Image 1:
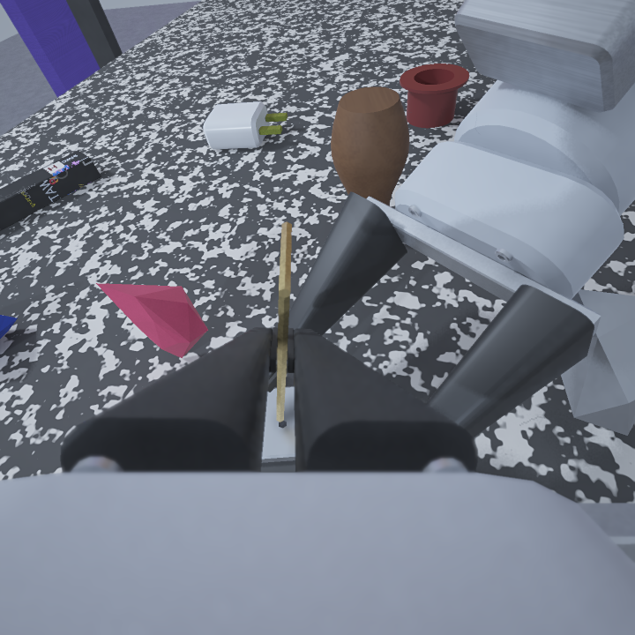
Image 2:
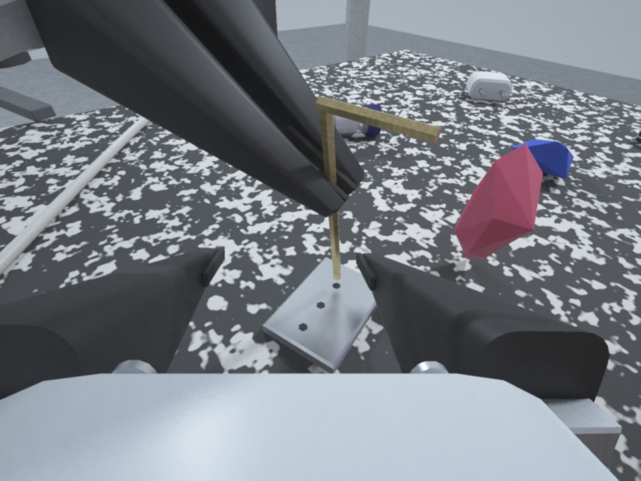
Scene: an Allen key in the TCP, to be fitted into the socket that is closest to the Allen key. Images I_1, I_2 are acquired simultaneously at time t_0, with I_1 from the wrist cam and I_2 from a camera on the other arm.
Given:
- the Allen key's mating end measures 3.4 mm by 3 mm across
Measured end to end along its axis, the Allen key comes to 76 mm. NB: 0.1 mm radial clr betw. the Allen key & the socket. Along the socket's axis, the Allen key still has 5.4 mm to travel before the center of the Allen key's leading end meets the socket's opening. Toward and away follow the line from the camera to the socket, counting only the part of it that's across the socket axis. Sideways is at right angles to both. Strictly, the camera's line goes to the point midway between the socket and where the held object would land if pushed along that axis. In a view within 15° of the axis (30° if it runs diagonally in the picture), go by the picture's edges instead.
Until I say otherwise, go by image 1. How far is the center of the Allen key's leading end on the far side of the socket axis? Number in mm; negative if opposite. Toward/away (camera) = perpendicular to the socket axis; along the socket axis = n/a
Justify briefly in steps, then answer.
Image 1: tip at (280, 418), socket at (282, 424)
Image 2: tip at (337, 277), socket at (336, 285)
Let g be the gap along the axis, d the offset away from image 1's camera, and s the offset to the right in image 1
s ≈ 0.0 mm
In image 1 it looks 2.4 mm out along the axis: 0.44 g + 0.9 d = 2.4
In image 2 it looks 3.5 mm out along the axis: 0.66 g - 0.03 d - 0.75 s = 3.5
Solving: g = 5.3 mm, d = 0.1 mm
So: +0.1
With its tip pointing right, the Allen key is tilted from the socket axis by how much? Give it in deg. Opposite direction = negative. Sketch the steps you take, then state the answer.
Tip at (280, 418)
50 mm back along its center line: (282, 344)
If it were straight, that would be at (247, 348)
The difference has a component of 33.5 px right
At about 3.36 px/mm, that's 33.5 / 3.36 = 10.0 mm
Its upper end leans asin(10.0 / 50) = 12° that way, so its tip points left
So: -12
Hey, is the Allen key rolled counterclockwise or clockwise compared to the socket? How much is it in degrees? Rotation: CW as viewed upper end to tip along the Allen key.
Hard to tell from this view: probably between 20 degrees clockwise and 9 degrees counterclockwise. A closer look or another angle would help.
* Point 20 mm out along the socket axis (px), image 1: (272, 402)
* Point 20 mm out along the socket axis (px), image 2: (339, 250)
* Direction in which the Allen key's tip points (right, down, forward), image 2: [0.08, 0.61, 0.79]
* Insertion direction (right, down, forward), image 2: [-0.02, 0.75, 0.67]
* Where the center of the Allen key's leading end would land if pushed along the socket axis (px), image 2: (336, 285)
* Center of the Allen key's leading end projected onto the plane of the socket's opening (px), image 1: (282, 423)
